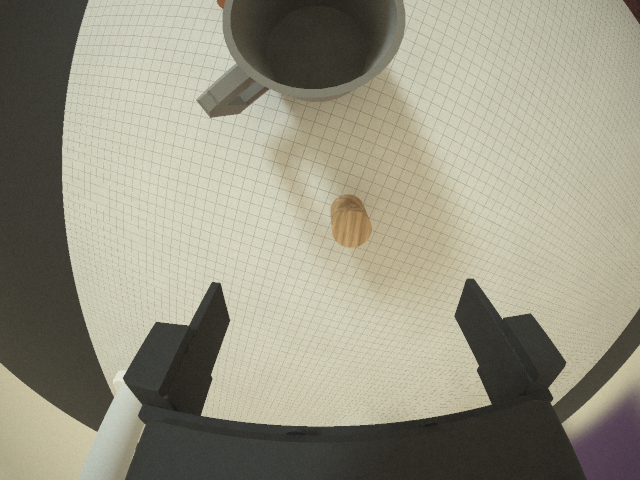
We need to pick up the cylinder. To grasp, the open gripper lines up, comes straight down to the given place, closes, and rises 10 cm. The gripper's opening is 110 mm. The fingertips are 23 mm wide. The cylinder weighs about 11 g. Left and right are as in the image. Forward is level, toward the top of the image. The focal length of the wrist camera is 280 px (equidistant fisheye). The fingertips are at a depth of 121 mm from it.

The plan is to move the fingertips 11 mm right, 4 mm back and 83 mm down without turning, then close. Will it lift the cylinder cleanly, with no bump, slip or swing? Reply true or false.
true

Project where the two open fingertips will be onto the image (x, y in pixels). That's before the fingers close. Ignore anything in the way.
(276, 231) and (426, 230)

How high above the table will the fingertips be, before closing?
18 mm
